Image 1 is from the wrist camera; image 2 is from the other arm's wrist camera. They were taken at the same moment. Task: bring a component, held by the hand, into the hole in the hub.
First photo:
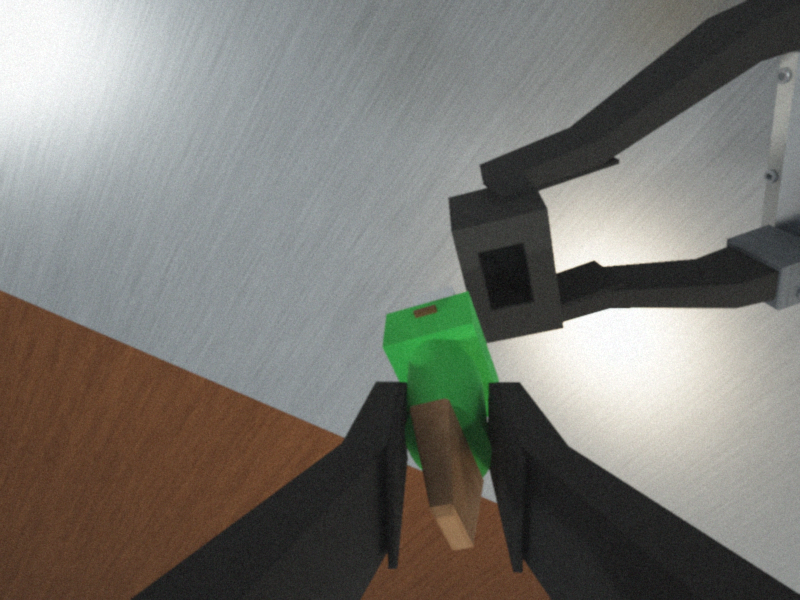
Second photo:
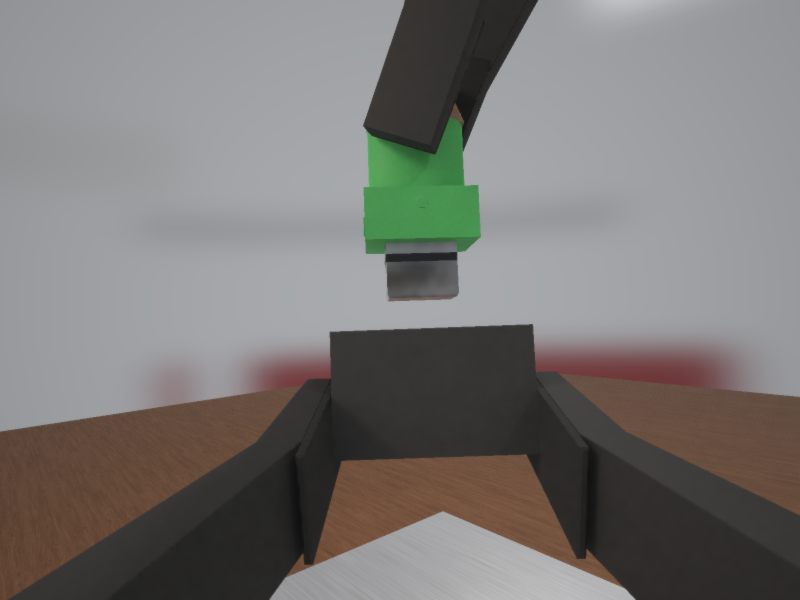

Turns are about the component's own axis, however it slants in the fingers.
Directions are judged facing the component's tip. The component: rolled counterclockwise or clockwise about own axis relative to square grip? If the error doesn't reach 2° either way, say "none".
Clockwise
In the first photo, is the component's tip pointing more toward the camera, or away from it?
Away
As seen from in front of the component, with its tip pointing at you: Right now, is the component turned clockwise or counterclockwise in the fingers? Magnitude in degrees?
18° clockwise
